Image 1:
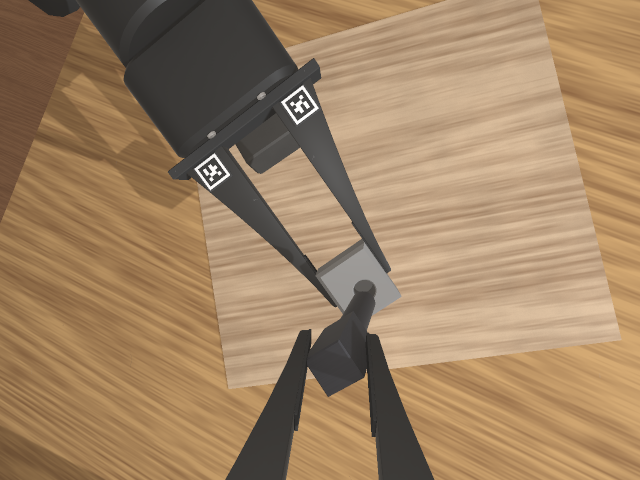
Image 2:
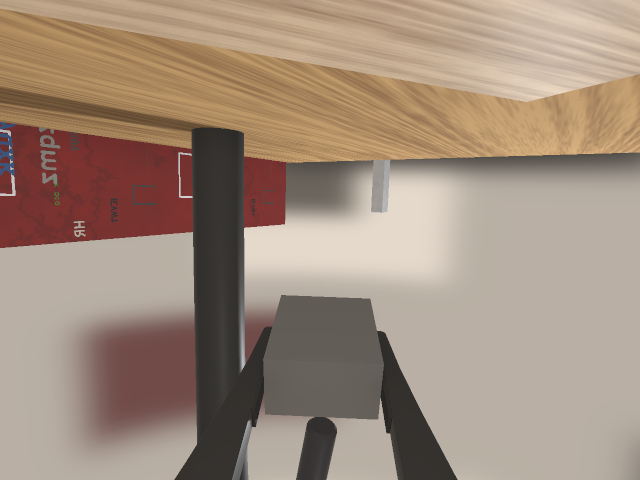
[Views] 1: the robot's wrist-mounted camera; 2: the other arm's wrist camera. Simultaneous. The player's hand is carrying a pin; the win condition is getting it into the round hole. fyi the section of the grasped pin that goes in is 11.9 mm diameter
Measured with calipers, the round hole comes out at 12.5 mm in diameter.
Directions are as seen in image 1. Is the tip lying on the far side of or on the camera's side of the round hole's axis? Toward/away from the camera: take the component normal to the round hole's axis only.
Camera's side
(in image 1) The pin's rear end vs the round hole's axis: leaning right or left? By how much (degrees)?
10° left
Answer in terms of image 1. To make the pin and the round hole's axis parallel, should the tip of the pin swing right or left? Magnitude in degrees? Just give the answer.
10° left
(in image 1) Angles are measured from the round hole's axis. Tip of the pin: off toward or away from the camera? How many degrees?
Away, 2°
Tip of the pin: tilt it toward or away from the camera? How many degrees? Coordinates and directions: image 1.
Toward, 2°
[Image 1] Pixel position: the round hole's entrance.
(364, 290)
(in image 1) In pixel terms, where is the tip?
(363, 302)
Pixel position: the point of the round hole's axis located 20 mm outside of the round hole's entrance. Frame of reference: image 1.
(366, 301)
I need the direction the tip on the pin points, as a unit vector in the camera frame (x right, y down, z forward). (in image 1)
[0.25, -0.12, 0.96]
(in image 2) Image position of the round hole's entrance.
(327, 371)
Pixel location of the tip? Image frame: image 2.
(322, 425)
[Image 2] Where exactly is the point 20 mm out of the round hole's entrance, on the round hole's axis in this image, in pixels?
(325, 415)
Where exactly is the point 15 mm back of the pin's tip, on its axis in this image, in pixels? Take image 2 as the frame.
(315, 457)
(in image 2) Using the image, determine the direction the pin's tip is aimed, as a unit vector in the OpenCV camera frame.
[0.17, -0.96, -0.23]
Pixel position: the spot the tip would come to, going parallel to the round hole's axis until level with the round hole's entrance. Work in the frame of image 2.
(324, 374)
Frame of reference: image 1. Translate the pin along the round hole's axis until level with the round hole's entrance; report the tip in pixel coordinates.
(361, 289)
